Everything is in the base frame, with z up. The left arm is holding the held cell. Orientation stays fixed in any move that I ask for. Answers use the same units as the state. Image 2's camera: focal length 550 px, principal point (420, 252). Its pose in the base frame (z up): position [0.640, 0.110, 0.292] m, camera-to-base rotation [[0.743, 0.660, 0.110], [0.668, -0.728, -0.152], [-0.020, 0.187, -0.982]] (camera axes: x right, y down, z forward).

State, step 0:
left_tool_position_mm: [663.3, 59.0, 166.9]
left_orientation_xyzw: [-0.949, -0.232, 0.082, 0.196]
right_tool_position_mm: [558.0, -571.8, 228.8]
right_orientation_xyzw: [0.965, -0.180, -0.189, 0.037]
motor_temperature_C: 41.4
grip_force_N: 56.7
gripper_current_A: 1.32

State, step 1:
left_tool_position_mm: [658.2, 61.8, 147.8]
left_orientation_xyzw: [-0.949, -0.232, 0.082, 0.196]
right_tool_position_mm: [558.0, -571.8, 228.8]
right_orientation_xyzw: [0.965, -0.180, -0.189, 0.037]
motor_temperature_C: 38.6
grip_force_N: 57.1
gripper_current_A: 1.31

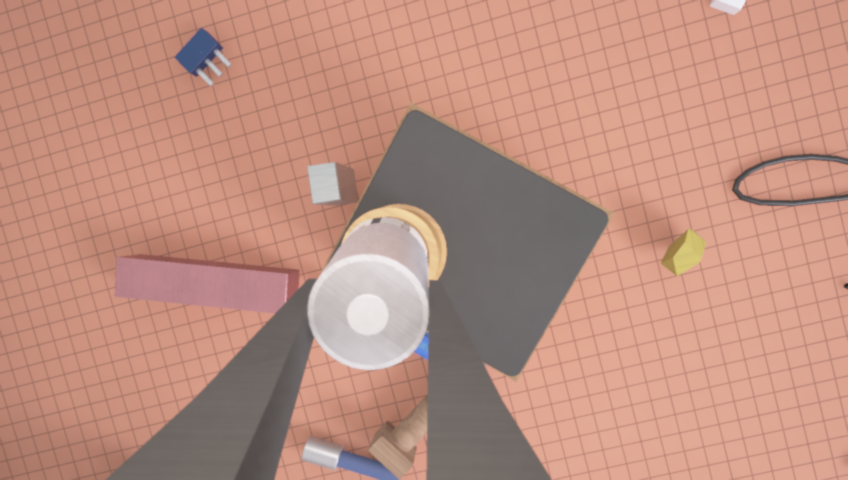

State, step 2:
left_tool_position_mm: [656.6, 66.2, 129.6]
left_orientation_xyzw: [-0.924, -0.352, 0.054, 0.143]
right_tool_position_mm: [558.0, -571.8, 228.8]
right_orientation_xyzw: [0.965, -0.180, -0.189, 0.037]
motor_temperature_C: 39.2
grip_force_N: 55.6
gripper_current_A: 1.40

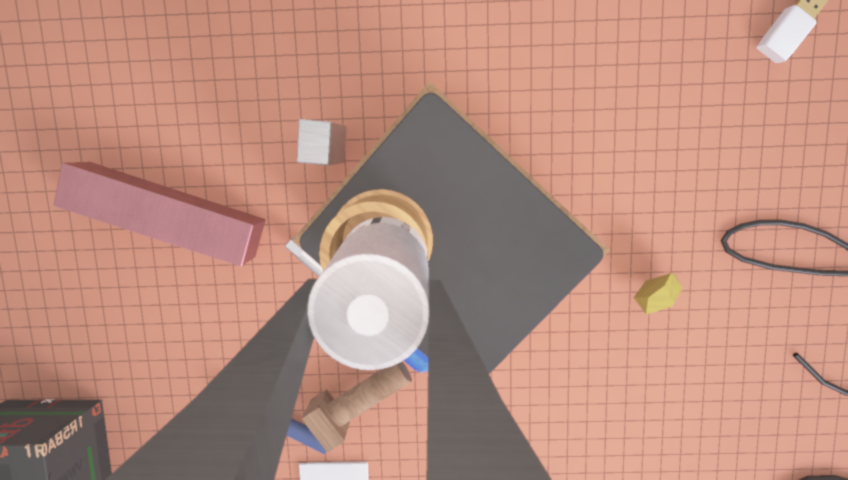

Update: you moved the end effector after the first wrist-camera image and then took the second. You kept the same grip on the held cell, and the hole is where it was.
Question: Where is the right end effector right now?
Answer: [558.0, -571.8, 228.8]
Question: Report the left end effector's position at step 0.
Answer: [663.3, 59.0, 166.9]
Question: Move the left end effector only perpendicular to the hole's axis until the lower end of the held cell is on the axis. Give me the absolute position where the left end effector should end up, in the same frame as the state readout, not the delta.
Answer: [652.8, 63.5, 129.6]
